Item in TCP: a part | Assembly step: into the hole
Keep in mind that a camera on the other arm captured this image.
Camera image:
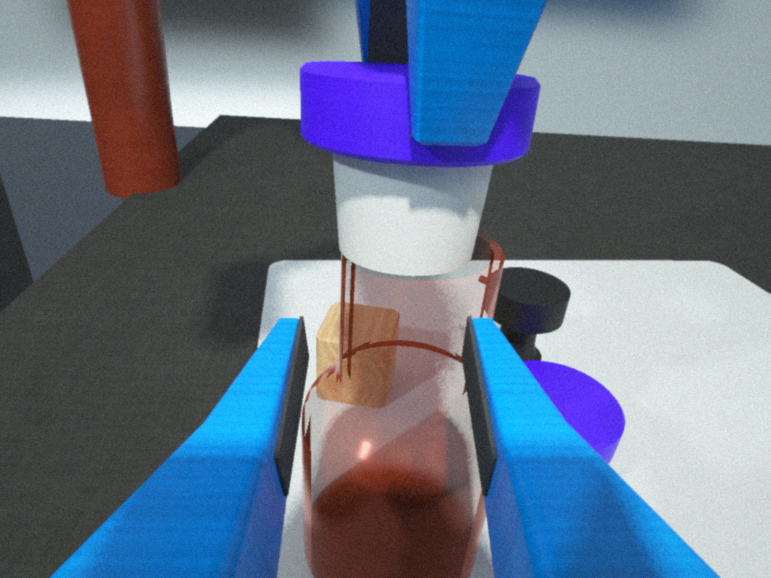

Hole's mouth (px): (422, 246)
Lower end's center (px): (405, 247)
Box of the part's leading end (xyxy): [339, 225, 471, 275]
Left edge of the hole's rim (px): (352, 239)
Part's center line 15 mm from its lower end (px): (410, 179)
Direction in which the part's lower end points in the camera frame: [-0.06, 0.89, 0.45]
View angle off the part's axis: 68°
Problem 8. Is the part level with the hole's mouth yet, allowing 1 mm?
Yes
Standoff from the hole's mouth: 0.9 mm
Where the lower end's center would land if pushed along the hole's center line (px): (405, 251)
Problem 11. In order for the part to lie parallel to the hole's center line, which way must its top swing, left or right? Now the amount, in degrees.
1° right
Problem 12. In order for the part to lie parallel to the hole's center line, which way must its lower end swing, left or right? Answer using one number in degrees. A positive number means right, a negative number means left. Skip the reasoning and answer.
-1
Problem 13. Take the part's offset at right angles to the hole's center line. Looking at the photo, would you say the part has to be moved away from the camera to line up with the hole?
Yes
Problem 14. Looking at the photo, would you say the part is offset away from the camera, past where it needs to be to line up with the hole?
No
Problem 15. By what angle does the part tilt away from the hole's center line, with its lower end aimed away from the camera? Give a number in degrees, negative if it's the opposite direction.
-3
